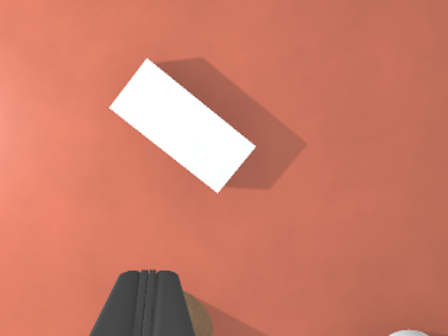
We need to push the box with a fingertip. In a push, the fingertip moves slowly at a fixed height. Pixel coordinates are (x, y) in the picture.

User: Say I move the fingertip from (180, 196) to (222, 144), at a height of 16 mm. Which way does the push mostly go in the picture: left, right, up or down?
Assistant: up

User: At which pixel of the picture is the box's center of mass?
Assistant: (183, 126)

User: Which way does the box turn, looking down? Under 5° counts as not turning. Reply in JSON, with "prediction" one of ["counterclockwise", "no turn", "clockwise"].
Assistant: {"prediction": "counterclockwise"}
